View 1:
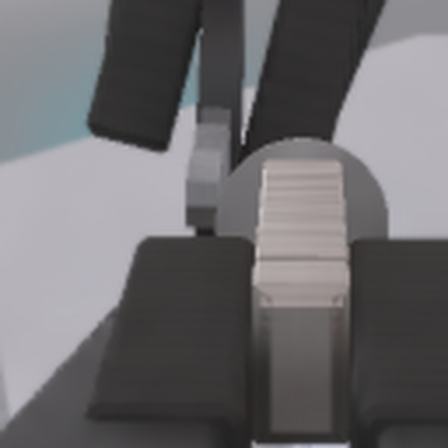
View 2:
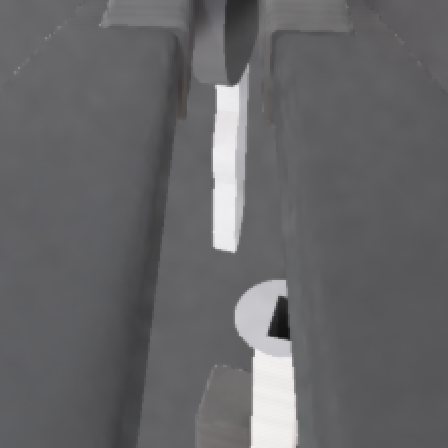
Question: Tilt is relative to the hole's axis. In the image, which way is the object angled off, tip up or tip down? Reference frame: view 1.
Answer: Tip up
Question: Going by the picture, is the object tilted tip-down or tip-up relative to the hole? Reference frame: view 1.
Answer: tip-up
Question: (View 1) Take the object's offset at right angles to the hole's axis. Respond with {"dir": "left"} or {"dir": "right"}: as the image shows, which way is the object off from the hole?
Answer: {"dir": "left"}
